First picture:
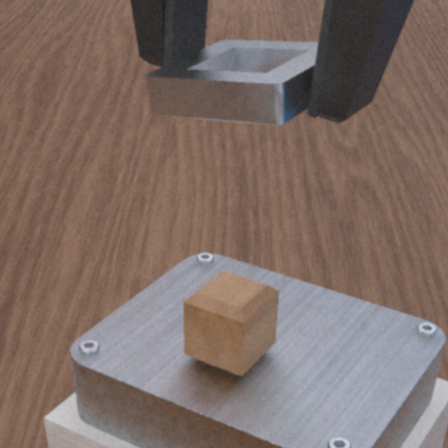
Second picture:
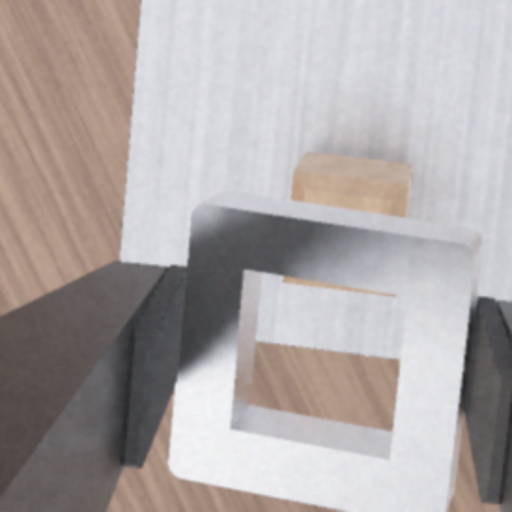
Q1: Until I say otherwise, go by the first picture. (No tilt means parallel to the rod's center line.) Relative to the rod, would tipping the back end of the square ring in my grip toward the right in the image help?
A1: Yes

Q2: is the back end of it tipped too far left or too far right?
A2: left

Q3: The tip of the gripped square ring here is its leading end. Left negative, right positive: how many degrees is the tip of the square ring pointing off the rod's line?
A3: 7°

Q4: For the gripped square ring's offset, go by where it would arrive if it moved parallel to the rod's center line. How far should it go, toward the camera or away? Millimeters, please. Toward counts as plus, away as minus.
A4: -1.6 mm

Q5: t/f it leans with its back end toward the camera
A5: false

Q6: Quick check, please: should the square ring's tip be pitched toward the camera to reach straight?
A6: No

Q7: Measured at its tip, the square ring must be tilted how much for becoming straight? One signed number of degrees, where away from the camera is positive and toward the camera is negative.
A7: +4°

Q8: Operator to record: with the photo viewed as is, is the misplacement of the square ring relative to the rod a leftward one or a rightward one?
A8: Rightward

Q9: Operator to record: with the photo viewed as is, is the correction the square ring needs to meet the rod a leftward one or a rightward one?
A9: Leftward

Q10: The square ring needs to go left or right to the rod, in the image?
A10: Left
